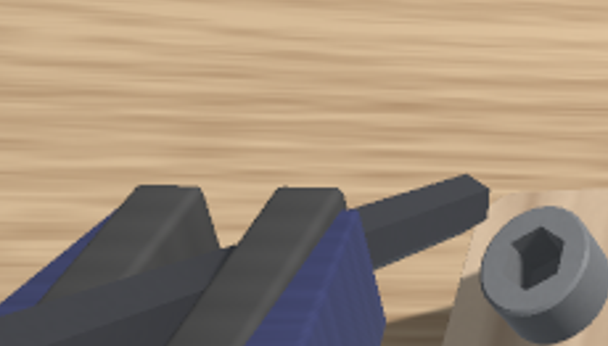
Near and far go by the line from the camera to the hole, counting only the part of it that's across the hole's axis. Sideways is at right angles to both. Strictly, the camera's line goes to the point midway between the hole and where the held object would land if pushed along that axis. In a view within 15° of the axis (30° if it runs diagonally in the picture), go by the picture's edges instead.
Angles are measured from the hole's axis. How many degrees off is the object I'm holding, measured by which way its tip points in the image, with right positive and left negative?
20°
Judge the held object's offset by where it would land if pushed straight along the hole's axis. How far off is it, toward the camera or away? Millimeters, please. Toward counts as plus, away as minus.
-8.0 mm
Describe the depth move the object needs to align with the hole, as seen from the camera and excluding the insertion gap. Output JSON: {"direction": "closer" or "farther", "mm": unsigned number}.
{"direction": "closer", "mm": 8.0}
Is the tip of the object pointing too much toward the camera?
No
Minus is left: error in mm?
-1.8 mm
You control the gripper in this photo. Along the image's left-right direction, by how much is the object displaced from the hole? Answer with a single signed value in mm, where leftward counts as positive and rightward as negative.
+1.8 mm
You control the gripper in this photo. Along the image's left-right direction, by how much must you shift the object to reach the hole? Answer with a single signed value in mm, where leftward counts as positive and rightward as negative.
-1.8 mm
